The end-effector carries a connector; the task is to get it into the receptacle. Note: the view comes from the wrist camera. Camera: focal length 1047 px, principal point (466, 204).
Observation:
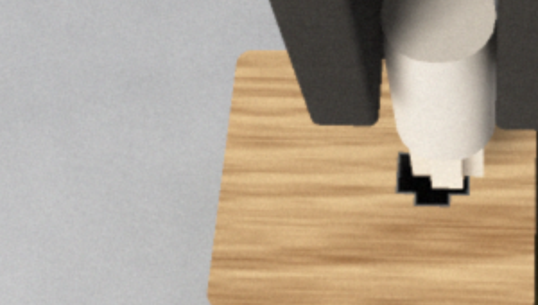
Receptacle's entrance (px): (433, 173)
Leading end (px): (449, 157)
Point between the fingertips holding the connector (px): (440, 58)
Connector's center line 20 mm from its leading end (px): (444, 104)
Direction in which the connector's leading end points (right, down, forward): [0.02, 0.36, 0.93]
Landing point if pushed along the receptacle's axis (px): (451, 182)

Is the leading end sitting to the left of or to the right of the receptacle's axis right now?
Right

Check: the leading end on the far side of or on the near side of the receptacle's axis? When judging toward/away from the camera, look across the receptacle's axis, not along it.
Near side

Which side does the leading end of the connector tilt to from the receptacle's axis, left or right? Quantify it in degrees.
0°
